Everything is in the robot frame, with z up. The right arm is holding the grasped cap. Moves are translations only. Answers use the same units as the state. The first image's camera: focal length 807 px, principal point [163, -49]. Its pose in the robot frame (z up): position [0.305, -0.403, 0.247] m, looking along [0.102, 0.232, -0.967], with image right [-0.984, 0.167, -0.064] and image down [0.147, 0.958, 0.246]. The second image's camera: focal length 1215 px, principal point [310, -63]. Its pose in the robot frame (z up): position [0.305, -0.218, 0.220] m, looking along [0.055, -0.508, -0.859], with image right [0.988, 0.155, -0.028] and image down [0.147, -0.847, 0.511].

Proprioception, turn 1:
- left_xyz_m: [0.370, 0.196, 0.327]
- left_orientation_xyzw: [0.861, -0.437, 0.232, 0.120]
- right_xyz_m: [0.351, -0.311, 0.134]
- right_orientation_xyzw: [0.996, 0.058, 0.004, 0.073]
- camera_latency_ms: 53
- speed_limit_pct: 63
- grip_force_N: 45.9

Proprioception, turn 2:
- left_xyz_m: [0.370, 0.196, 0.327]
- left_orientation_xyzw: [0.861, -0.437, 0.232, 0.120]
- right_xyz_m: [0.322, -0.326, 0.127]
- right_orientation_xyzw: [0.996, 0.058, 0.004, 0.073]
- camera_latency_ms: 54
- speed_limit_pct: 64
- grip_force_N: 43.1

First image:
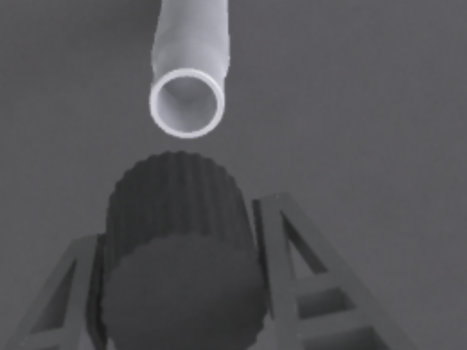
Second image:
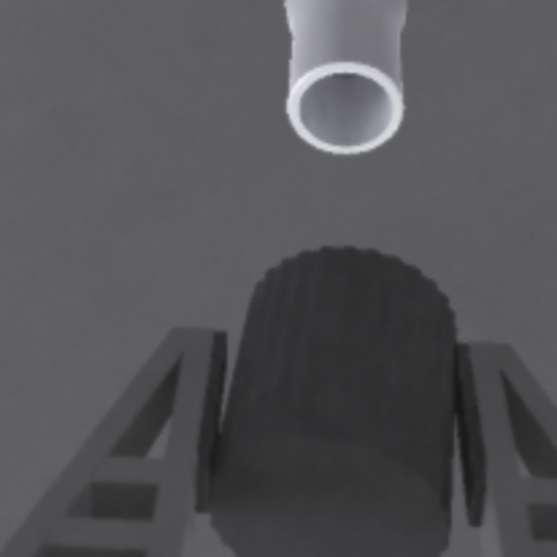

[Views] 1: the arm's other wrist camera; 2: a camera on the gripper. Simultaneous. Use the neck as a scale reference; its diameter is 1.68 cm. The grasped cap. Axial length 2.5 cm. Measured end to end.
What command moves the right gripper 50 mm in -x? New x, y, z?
[0.272, -0.326, 0.127]
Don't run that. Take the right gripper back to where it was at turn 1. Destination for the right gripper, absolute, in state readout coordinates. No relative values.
[0.351, -0.311, 0.134]
